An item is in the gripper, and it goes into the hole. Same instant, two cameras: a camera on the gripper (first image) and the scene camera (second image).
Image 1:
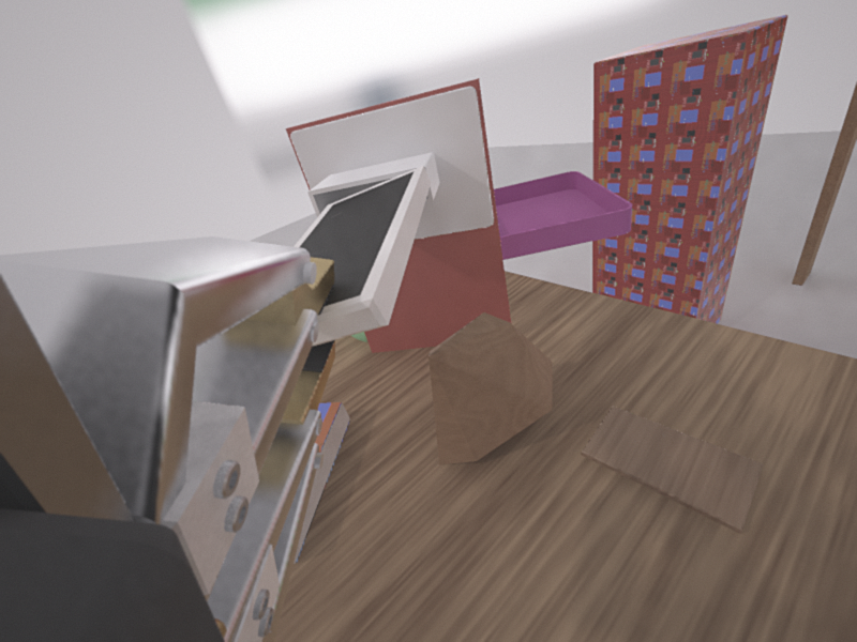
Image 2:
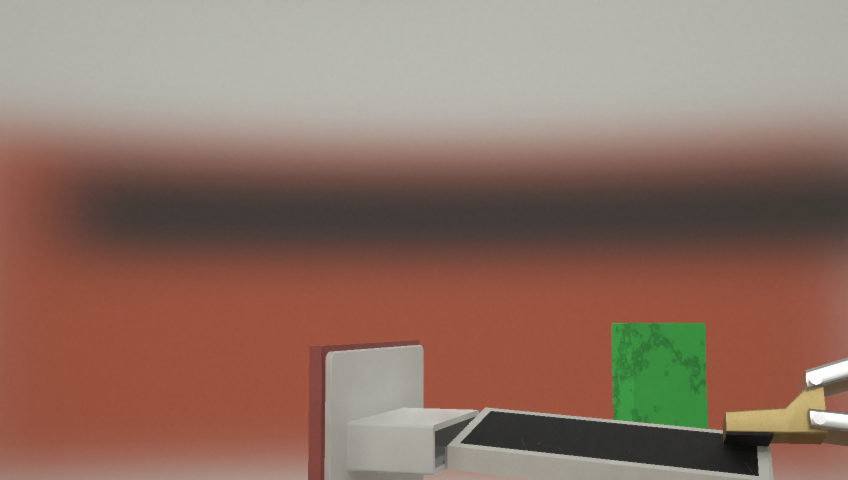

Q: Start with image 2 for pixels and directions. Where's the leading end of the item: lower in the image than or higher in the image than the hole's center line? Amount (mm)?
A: higher, 1.7 mm

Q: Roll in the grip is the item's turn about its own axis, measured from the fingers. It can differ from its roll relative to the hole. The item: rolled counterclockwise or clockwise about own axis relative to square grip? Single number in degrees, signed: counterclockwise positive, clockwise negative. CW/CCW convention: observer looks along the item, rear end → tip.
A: 30

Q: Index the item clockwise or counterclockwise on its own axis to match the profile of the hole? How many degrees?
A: clockwise, 10°

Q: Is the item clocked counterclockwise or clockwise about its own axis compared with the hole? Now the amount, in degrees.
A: counterclockwise, 10°

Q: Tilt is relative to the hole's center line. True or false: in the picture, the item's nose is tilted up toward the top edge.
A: True

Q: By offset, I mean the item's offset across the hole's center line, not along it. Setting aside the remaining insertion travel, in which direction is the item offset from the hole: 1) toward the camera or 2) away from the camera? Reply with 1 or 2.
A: 2

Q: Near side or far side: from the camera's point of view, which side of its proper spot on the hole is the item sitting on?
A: Far side
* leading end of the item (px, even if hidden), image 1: [378, 193]
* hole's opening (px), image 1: [369, 196]
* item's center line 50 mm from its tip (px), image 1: [354, 234]
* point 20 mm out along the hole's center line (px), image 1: [359, 208]
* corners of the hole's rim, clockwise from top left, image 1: [312, 194], [422, 171], [428, 198], [322, 219]
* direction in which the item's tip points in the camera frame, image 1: [0.10, -0.61, 0.78]
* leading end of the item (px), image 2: [464, 435]
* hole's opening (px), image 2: [458, 439]
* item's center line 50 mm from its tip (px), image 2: [585, 448]
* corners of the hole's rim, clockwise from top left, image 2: [435, 431], [477, 415], [477, 447], [435, 468]
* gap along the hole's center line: 1.1 mm
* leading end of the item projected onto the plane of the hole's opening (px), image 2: [461, 435]
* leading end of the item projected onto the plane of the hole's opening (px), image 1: [378, 192]

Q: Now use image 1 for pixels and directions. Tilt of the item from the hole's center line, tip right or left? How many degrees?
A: left, 1°

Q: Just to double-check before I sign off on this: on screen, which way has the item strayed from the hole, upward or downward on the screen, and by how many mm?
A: Upward, 2.3 mm

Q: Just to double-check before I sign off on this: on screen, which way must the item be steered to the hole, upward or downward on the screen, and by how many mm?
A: Downward, 2.3 mm
